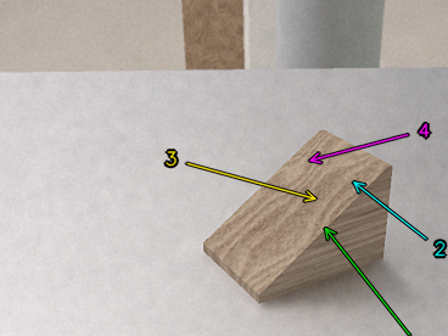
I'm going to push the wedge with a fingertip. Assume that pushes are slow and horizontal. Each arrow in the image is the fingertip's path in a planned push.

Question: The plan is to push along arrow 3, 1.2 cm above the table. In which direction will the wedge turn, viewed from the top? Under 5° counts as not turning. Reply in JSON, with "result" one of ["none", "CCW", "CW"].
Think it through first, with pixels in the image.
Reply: The push goes from (187, 163) to (315, 198).
In the image, it goes mostly right.
The center of mass is at (310, 218).
The push's line passes above the center of mass.
Pushing right, above the center of mass, turns it clockwise.
Answer: {"result": "CW"}
